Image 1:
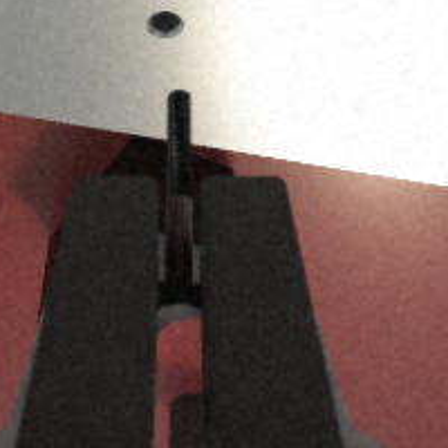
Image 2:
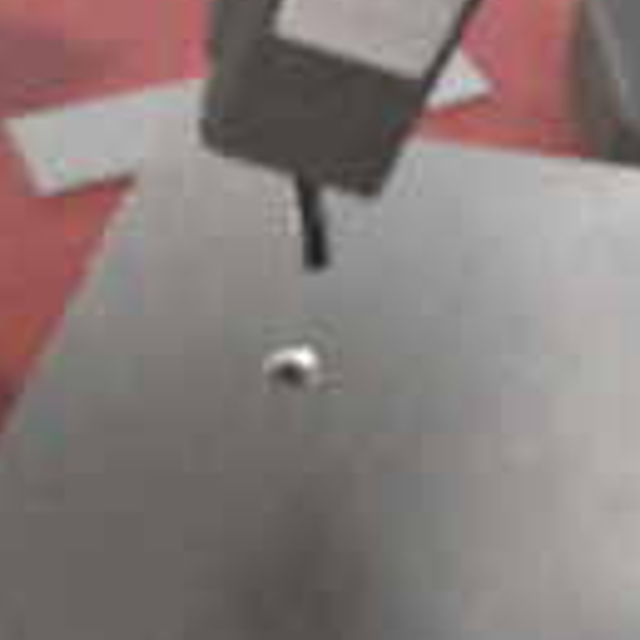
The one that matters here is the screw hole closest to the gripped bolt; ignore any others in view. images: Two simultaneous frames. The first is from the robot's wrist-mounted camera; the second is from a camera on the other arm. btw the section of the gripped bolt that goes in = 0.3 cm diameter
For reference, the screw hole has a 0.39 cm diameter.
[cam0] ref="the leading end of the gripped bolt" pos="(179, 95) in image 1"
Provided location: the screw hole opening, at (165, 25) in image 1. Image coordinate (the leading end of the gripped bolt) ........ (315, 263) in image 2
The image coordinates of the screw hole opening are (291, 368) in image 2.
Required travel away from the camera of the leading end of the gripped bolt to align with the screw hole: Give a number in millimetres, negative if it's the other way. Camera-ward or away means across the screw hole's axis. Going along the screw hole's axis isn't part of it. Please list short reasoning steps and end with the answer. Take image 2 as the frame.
Image 2: tip at (315, 263), screw hole at (291, 368)
Image 1: tip at (179, 95), screw hole at (165, 25)
Let g be the gap along the axis, d the offset away from image 2's camera, and s the offset to the right in image 2
s ≈ 2.0 mm
In image 2 it looks 9.8 mm out along the axis: 0.76 g + 0.65 d = 9.8
In image 1 it looks 1.9 mm across the axis (right is positive): -1.0 d - 0.02 s = 1.9
Solving: g = 14.6 mm, d = -1.9 mm
Answer: 1.9

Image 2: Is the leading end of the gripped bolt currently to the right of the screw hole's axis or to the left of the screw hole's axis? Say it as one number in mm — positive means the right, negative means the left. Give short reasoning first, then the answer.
Tip at (315, 263), screw hole at (291, 368)
Gap along the axis ≈ 14.5 mm
Pushed straight in, it lands at (312, 381)
Its miss has a component of 21.3 px to the right
Scale that way ≈ 10.46 px/mm
Offset = 21.3 / 10.46 = 2.0 mm
Answer: 2.0

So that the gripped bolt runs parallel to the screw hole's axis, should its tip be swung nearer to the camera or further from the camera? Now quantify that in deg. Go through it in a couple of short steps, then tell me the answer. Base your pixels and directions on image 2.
If it were straight, the gripped bolt would be seen about 52° from end-on
It's seen about 52° from end-on
Its tail end leans 52 - 52 = 0°
Answer: 0 degrees
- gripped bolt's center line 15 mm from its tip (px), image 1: (178, 213)
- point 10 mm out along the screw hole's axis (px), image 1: (164, 79)
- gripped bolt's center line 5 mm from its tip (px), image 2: (309, 219)
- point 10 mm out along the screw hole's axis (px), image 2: (292, 287)
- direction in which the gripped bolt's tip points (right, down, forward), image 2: [0.19, 0.74, 0.65]
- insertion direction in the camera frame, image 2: [0.07, 0.74, 0.67]
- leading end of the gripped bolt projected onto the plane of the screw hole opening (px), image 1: (179, 14)
